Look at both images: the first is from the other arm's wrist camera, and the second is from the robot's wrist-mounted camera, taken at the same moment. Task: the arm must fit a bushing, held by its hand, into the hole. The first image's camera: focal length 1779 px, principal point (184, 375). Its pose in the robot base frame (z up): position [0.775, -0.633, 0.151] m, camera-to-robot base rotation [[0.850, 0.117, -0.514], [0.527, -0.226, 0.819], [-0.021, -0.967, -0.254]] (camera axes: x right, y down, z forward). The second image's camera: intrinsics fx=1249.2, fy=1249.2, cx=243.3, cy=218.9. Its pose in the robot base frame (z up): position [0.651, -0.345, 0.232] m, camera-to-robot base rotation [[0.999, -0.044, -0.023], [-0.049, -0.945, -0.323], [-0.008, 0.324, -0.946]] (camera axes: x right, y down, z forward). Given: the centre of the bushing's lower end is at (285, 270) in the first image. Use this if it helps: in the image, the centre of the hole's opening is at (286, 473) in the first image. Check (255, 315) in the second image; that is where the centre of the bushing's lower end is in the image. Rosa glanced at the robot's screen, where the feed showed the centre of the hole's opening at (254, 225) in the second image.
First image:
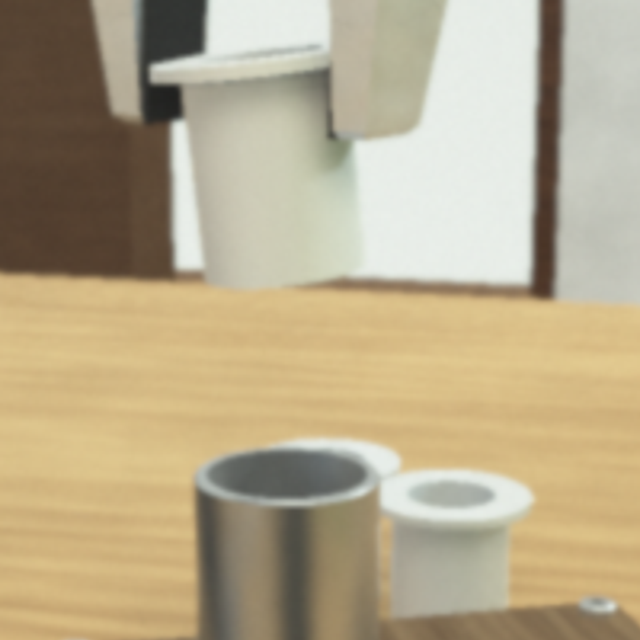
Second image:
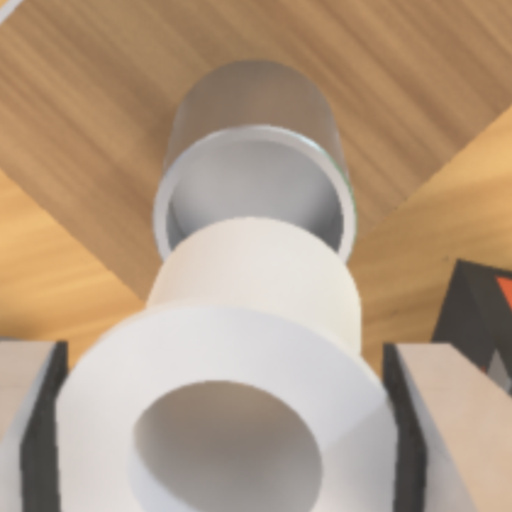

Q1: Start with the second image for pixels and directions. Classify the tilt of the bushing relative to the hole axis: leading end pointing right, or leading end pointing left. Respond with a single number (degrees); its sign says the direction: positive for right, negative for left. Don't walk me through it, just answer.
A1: +5
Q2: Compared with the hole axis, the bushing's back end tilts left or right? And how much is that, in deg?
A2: 5 degrees left
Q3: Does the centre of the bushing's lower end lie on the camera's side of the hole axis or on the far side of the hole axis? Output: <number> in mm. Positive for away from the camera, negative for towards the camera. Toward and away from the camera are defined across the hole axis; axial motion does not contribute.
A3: 0
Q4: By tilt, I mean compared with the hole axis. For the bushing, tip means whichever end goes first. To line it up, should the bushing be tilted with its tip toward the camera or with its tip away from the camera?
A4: Tilt it 2° with its tip away from the camera.
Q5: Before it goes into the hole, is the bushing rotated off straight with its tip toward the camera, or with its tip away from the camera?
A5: It's rotated with its tip toward the camera.
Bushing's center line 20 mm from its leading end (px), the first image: (271, 138)
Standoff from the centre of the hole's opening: 32 mm
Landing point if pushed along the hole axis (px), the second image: (254, 225)
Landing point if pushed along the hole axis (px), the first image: (286, 473)
